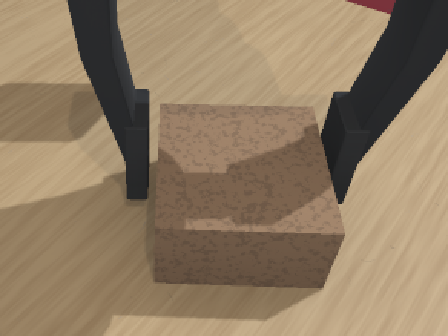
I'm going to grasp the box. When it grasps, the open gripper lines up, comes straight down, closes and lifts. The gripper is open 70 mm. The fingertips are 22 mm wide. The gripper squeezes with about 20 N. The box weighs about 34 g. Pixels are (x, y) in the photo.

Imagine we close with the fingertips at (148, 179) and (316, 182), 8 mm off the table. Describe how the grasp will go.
It's held firmly, and lifts cleanly.
